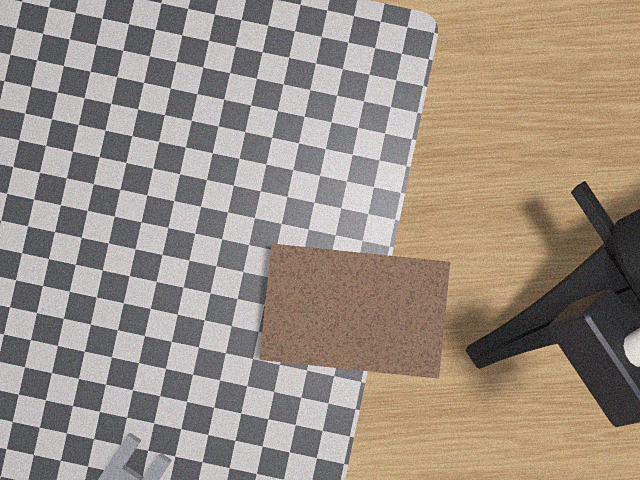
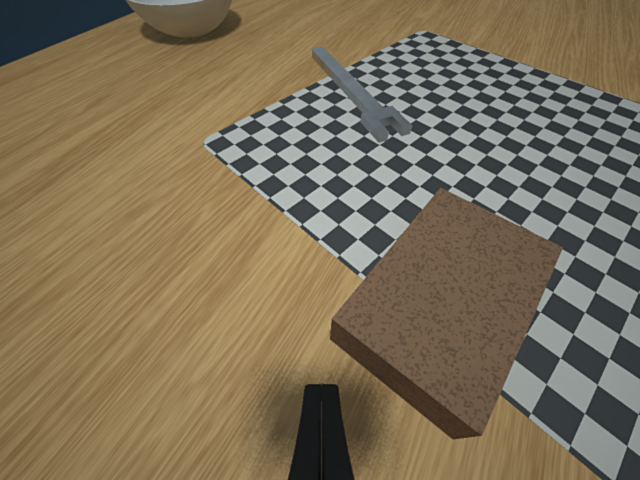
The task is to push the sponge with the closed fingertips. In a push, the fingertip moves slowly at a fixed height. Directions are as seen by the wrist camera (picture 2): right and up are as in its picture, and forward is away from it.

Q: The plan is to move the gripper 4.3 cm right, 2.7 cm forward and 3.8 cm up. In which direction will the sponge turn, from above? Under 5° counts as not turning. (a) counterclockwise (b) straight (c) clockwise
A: c

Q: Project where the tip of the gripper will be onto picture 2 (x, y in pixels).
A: (398, 294)

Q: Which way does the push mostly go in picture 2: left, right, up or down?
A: up

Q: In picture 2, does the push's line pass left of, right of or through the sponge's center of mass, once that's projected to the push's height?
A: Left of it

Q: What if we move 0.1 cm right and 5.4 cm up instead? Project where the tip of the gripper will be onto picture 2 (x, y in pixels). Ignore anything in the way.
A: (324, 269)

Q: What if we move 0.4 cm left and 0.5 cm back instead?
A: (312, 392)
